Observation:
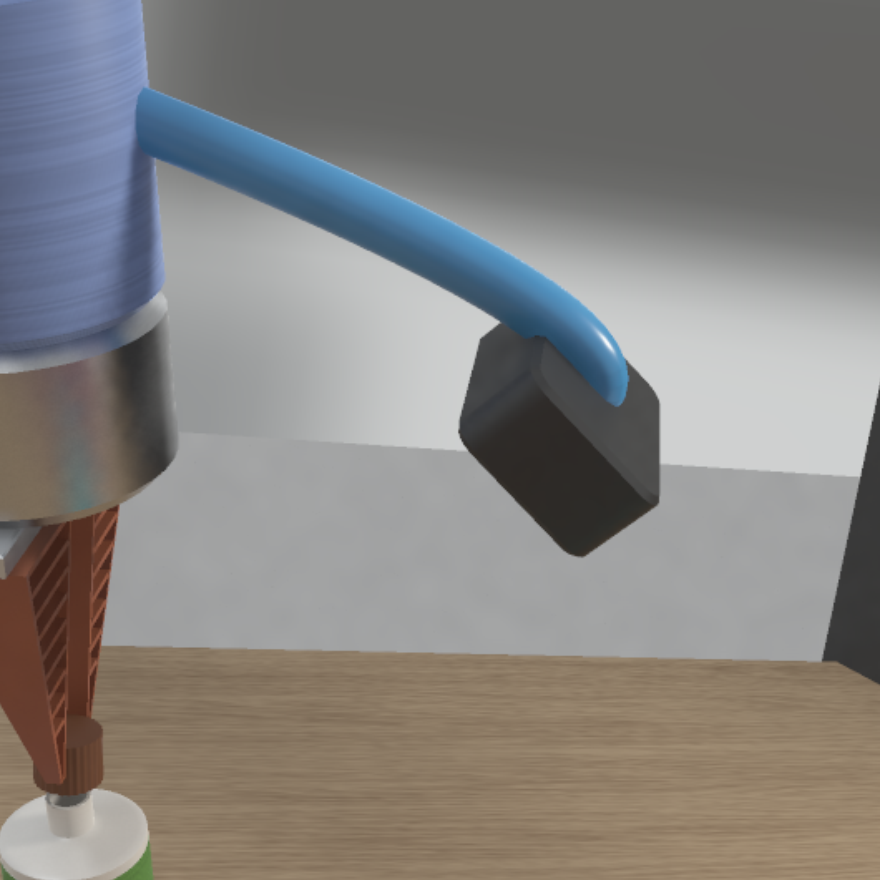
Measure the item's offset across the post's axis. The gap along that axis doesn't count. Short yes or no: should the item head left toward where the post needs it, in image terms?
Yes
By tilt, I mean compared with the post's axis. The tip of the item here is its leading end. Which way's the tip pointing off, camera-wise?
Toward the camera.
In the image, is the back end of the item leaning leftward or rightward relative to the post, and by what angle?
Rightward, 5°
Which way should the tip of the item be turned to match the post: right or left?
Right
